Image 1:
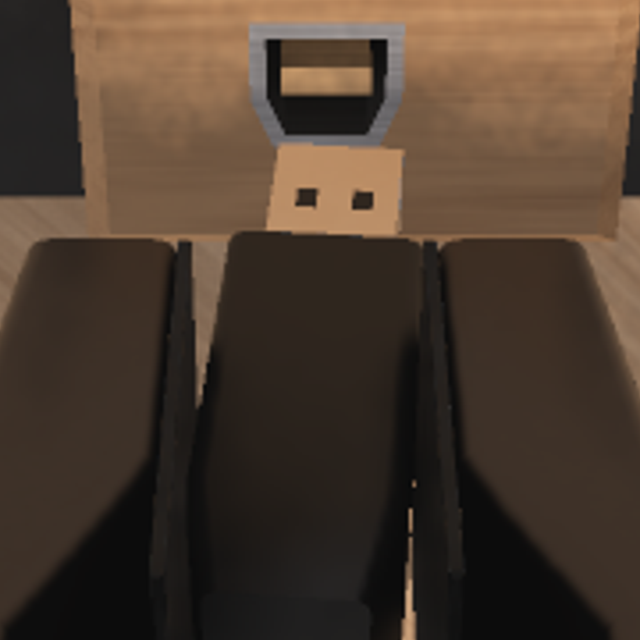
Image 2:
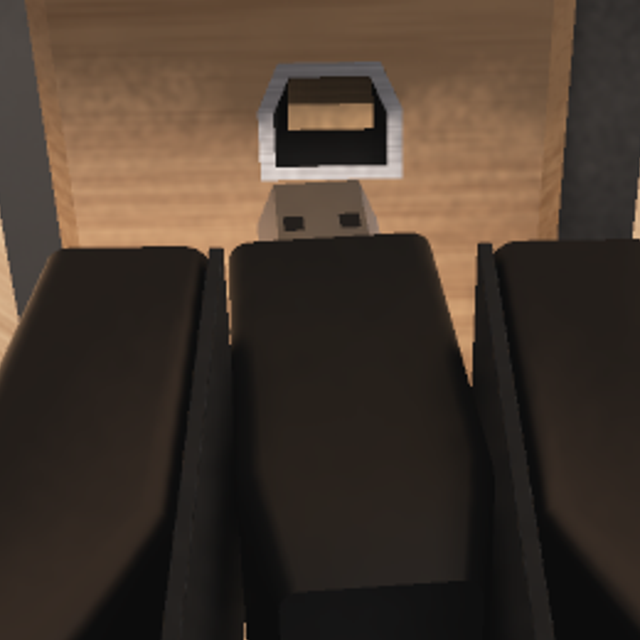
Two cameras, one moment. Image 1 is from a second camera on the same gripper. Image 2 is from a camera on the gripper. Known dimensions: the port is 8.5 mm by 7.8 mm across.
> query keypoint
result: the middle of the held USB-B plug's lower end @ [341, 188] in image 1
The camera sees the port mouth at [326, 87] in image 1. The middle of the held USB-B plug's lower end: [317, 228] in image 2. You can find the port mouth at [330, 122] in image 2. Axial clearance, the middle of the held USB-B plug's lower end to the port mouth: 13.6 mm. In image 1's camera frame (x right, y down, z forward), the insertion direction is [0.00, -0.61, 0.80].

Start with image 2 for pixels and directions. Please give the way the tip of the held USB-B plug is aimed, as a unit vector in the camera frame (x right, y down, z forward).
[-0.06, -0.47, 0.88]

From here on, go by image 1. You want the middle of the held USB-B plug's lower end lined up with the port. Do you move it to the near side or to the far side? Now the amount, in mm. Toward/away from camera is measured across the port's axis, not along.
Far side, 0.2 mm

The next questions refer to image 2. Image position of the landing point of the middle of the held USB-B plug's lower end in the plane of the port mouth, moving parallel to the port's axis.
[318, 125]

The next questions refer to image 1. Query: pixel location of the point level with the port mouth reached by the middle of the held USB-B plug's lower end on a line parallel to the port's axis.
[338, 83]

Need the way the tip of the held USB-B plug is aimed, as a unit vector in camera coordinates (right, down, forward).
[0.08, -0.68, 0.73]

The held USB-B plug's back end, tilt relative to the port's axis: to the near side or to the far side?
Far side

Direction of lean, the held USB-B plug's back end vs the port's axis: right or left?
Left

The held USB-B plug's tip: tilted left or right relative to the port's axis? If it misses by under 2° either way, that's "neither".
Right

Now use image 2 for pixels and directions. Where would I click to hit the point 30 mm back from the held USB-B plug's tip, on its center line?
[361, 527]

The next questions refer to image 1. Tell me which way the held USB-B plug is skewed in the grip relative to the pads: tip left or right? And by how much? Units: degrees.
Right, 5°

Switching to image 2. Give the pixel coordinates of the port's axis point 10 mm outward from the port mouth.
[330, 195]
